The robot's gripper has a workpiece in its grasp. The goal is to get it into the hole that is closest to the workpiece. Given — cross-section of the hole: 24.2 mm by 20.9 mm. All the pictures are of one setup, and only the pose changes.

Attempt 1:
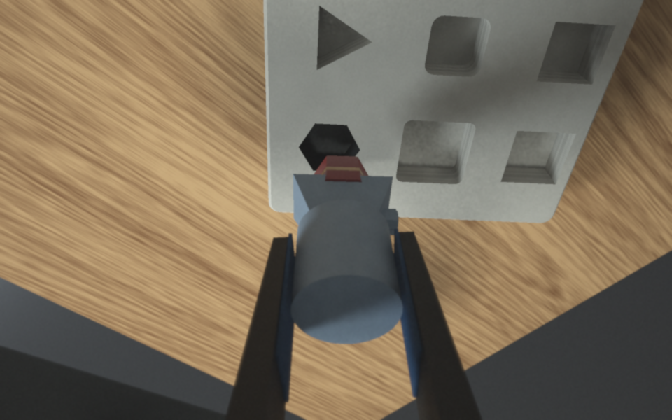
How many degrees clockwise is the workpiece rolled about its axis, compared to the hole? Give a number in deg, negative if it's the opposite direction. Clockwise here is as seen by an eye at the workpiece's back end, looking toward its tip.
-1
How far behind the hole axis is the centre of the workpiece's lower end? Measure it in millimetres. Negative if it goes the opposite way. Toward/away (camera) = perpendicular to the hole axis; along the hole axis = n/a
1
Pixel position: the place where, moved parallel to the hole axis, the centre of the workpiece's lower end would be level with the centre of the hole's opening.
(339, 149)

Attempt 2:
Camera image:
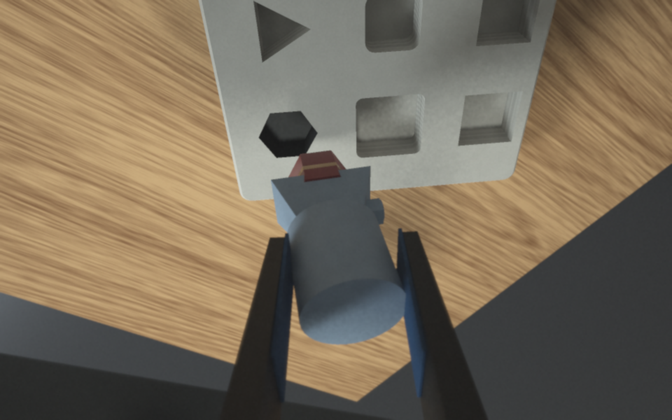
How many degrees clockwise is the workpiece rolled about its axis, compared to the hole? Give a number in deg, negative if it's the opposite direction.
0
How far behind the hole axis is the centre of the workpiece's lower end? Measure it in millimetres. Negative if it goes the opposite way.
-3
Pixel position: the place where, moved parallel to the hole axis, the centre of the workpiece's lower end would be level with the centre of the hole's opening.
(313, 128)

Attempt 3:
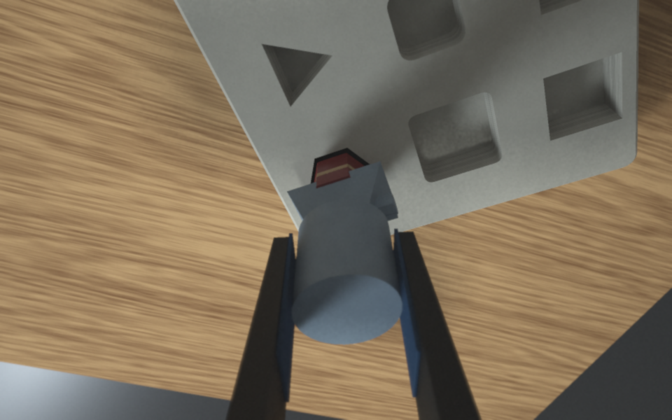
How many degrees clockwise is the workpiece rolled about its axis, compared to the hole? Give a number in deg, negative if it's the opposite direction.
0
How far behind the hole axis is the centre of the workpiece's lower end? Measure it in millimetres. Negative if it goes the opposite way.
0
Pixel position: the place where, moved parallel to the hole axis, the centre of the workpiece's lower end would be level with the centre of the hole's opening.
(341, 177)

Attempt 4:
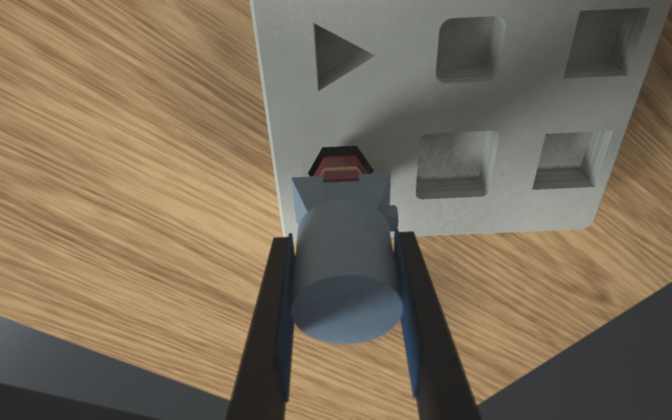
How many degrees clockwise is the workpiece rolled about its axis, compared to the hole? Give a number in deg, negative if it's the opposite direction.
0
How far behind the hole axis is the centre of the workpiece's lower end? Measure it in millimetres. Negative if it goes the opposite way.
0
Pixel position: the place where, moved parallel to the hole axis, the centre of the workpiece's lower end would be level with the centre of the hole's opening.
(340, 171)

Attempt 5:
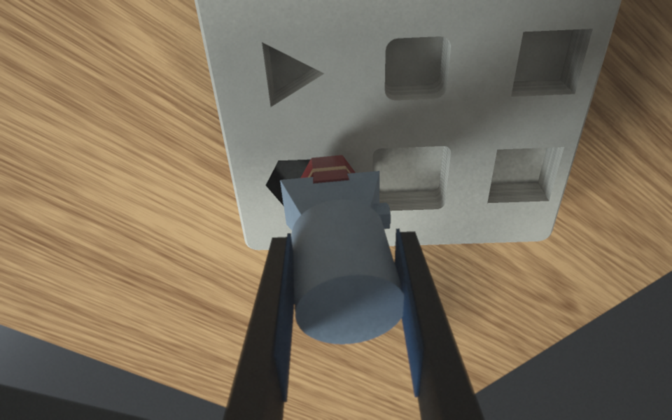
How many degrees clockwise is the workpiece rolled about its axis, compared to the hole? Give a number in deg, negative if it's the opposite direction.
0
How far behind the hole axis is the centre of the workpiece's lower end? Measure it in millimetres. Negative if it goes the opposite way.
-7
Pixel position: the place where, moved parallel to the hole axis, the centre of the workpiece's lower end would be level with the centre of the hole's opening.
(328, 171)

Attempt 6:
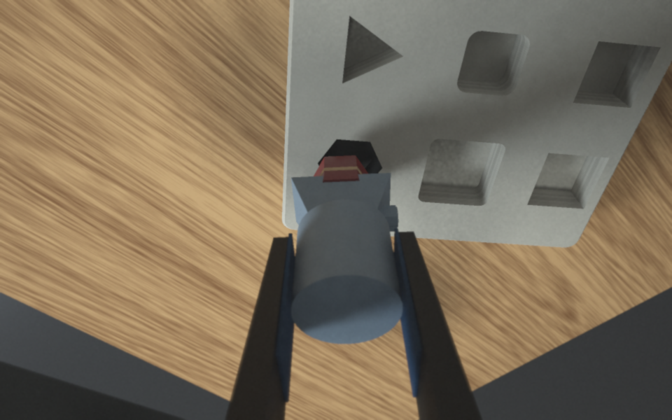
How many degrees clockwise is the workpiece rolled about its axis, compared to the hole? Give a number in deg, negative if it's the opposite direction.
-8
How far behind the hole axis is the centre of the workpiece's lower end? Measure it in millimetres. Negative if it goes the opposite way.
0
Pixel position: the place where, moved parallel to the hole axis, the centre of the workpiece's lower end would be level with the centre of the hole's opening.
(340, 166)

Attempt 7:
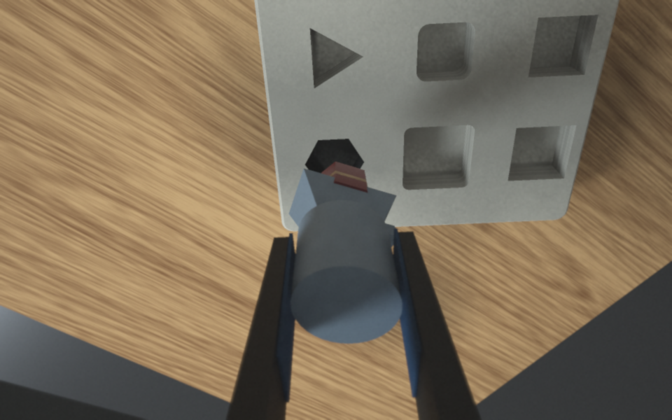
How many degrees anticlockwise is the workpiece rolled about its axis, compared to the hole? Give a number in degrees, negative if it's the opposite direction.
-21
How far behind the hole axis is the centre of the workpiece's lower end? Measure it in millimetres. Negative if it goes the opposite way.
-2
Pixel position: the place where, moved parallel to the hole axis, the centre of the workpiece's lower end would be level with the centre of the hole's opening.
(340, 159)

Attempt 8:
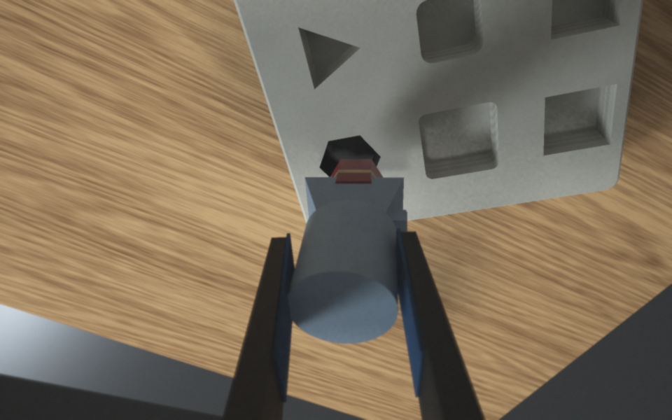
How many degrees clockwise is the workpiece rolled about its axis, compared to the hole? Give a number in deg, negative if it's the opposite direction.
10
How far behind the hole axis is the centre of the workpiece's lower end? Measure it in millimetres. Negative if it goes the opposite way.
-1
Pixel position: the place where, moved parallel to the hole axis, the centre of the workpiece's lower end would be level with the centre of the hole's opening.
(357, 161)
